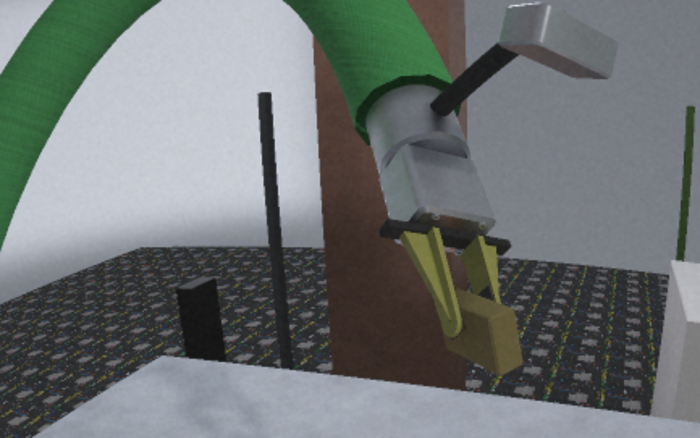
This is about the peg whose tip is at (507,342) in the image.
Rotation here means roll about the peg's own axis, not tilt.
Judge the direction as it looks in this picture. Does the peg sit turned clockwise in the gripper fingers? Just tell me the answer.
no
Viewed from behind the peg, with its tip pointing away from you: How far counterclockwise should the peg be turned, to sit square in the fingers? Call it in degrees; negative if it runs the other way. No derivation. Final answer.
26
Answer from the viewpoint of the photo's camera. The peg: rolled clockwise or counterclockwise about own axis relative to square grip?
counterclockwise
